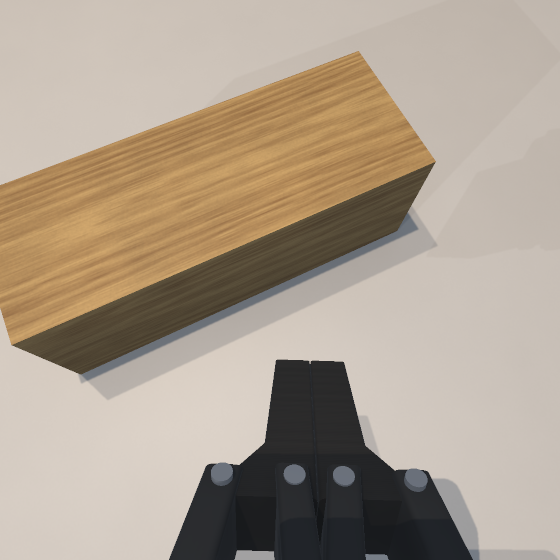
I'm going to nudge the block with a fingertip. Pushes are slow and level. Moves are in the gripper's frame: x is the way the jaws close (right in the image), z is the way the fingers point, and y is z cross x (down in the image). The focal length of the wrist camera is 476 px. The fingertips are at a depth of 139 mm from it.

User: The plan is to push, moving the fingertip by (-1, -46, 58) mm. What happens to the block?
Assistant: It slides, and turns counterclockwise by about 20° (seen from above).
